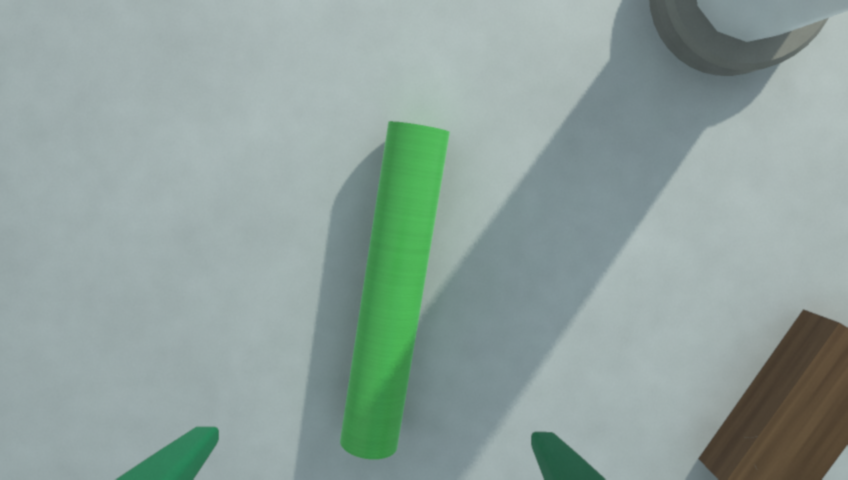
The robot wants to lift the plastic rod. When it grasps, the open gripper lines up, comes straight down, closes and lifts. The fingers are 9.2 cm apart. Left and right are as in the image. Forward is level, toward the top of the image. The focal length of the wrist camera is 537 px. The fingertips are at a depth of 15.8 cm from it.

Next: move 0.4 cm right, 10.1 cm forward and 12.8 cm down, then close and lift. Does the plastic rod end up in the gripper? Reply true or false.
false

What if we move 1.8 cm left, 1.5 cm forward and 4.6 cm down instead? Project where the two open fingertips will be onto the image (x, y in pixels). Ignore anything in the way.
[214, 336] and [459, 340]

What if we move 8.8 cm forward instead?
[202, 130] and [539, 139]

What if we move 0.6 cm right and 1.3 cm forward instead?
[238, 391] and [553, 397]

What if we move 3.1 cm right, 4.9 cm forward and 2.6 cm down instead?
[333, 253] and [610, 259]
